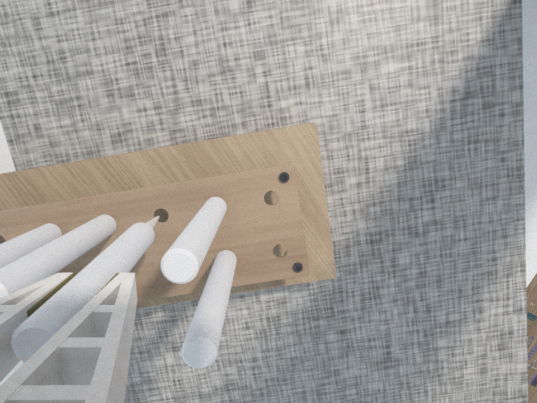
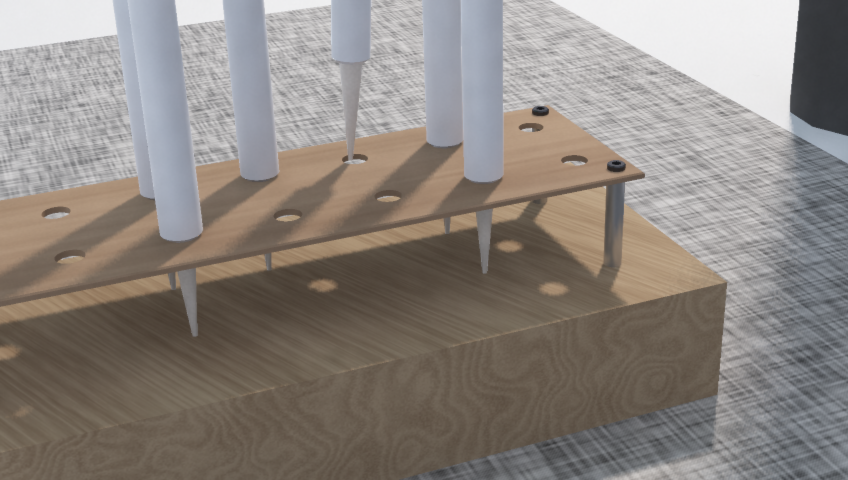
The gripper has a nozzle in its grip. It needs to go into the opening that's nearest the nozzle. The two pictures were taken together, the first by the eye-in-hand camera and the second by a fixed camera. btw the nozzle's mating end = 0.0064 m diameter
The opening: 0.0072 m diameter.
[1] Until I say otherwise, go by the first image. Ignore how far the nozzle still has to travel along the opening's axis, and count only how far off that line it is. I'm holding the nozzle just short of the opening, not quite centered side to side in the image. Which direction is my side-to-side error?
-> Leftward.

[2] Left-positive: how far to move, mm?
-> -1.3 mm

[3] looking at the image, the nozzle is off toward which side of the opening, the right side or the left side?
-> the left side

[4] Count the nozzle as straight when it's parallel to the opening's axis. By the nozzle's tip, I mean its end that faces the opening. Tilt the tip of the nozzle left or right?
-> Right

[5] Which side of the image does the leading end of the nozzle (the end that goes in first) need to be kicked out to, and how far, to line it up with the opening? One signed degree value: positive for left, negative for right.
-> -4°
